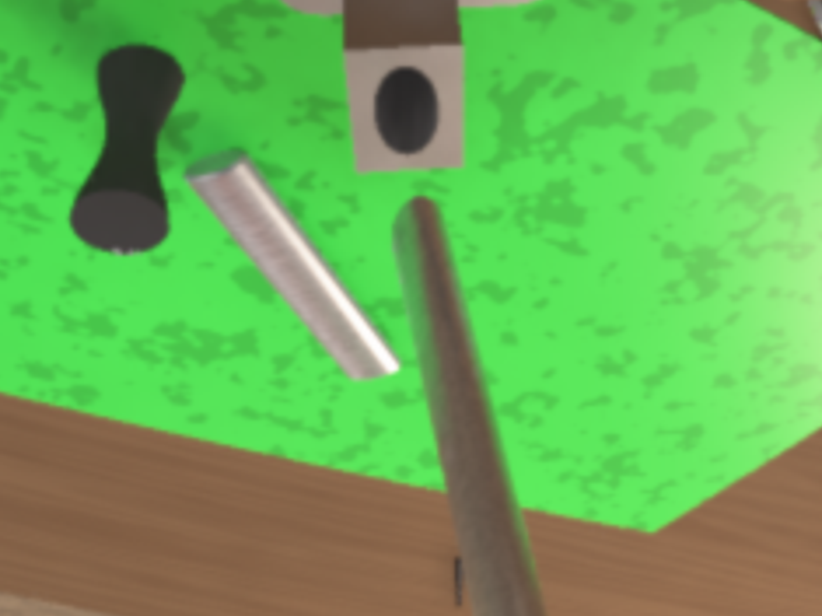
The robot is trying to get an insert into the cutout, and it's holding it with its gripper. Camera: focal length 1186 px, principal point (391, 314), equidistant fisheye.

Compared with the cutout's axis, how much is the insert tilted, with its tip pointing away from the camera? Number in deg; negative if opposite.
2
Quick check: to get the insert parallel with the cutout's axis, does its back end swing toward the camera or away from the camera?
away
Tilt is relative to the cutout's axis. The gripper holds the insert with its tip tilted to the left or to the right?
The tip is tilted to the left.
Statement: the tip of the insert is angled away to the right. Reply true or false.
false
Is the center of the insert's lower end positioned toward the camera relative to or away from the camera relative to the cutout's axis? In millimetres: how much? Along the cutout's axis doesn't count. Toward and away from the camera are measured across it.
toward, 1.0 mm
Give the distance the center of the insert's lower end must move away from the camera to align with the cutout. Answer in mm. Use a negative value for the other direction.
1.0
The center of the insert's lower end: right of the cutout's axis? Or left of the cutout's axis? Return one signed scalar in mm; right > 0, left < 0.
0.6
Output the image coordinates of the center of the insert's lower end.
(418, 233)
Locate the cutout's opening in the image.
(406, 112)
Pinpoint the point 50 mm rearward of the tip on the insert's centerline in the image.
(502, 583)
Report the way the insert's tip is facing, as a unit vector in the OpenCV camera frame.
[-0.17, -0.79, 0.59]
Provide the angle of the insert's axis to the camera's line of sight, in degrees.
51°
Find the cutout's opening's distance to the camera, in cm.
17.1 cm
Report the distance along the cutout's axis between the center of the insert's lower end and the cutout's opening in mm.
23.1 mm
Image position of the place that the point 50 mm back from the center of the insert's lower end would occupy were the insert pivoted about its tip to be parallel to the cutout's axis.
(439, 596)
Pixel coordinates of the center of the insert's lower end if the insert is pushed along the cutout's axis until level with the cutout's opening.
(410, 106)
